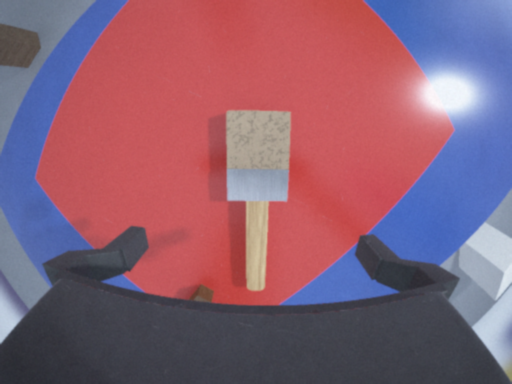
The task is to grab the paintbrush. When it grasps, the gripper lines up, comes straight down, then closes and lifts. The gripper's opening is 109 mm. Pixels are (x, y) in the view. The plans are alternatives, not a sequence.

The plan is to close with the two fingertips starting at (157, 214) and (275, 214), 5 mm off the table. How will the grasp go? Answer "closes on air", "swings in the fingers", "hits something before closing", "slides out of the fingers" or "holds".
holds

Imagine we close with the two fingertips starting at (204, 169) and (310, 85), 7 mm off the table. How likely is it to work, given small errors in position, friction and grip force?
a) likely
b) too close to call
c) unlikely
c

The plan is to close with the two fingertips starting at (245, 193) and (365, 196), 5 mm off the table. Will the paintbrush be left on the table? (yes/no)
yes

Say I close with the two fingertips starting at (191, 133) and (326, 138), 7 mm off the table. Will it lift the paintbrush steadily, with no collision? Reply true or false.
true

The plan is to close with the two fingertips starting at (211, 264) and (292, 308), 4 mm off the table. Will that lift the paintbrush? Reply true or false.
false

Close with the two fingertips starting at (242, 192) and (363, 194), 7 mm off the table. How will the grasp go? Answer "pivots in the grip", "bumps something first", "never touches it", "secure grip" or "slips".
bumps something first
